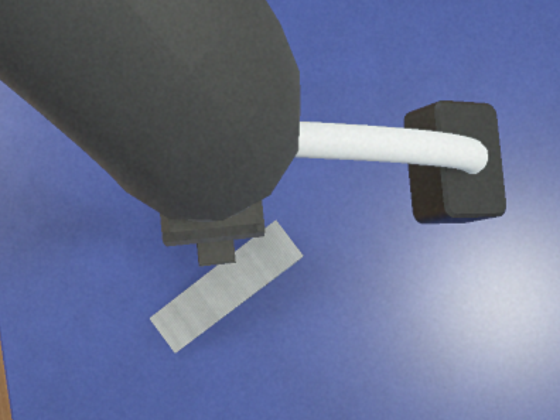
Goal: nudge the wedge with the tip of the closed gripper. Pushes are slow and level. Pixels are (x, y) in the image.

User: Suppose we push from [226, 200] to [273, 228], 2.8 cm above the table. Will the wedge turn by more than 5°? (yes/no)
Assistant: yes

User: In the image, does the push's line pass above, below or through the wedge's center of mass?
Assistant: Above it

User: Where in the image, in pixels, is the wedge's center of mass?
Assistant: [242, 275]
